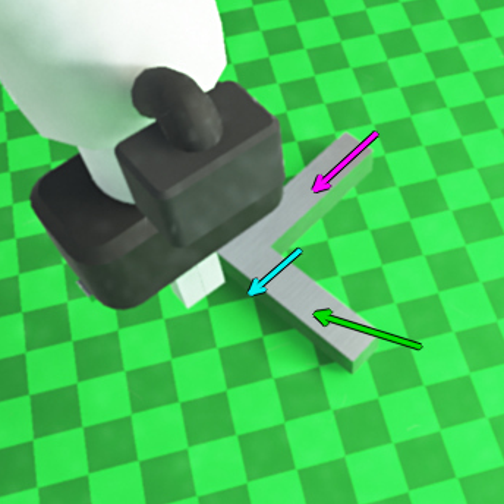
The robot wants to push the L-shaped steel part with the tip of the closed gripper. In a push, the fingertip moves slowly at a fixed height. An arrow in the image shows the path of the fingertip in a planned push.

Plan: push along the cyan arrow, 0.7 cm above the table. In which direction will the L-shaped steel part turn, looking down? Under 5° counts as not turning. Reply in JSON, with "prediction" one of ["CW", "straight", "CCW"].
{"prediction": "straight"}
